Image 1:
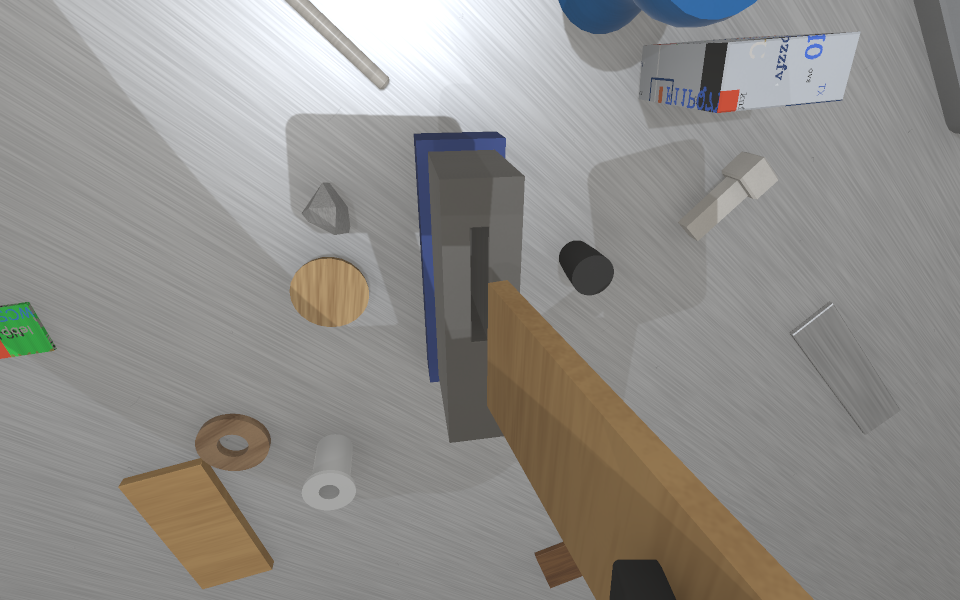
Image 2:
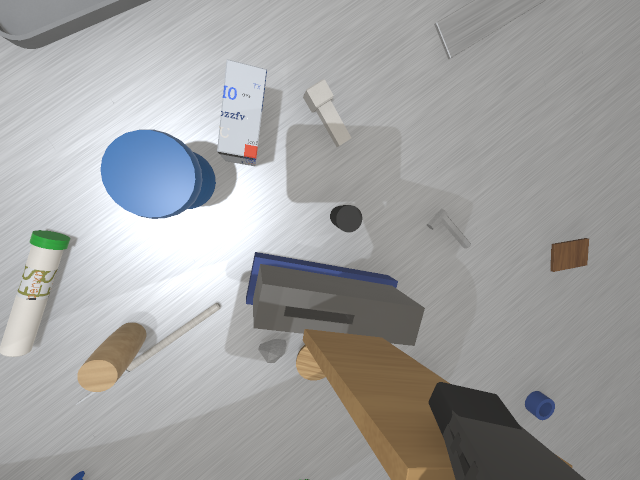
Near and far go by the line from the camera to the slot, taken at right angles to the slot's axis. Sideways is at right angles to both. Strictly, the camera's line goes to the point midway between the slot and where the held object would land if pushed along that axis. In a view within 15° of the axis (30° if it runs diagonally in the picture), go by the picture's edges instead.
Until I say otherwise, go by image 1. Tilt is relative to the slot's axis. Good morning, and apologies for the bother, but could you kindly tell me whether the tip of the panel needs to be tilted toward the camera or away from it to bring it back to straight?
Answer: Away
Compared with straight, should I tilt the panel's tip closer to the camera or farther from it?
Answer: Farther from the camera.
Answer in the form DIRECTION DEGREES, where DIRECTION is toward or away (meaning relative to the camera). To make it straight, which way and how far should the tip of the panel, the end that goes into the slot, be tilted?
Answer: away 3.4
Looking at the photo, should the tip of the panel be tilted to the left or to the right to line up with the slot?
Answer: To the right.
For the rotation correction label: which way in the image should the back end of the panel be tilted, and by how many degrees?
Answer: Left, 9.2°
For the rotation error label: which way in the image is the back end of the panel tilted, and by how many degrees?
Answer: Right, 9.2°
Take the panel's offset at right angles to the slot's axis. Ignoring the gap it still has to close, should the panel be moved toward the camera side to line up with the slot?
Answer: Yes
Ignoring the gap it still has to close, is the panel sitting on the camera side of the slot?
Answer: No
